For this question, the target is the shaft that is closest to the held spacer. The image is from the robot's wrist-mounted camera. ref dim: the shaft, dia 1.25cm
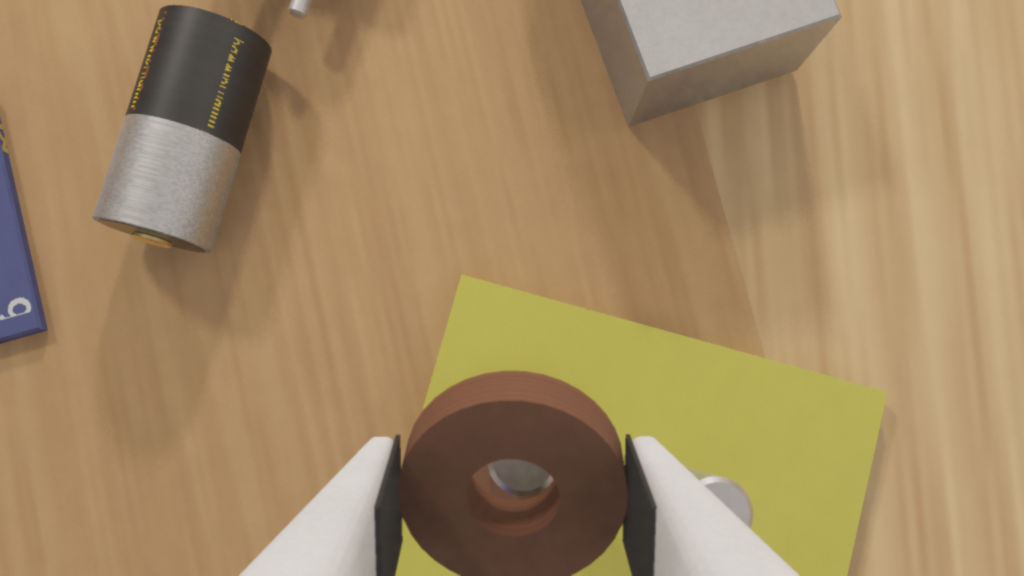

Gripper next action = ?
Tilt the held spacer's rear end 3 deg right and 33 deg up in the image, pivoting on its leading end. Move the held spacer 2 mm right. Then guide it straight on.

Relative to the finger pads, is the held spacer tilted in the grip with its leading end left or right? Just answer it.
Right
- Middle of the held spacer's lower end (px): (514, 463)
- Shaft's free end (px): (523, 459)
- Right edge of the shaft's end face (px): (554, 459)
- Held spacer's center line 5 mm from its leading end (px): (513, 484)
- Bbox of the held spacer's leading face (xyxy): [406, 370, 622, 549]
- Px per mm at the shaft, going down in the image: 5.9
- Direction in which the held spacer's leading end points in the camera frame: [0.04, -0.42, 0.91]

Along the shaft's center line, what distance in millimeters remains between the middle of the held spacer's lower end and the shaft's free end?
Can't tell exactly when looking along the axis: roughly 20 to 38 mm. A side view would help.
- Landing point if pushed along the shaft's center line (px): (512, 457)
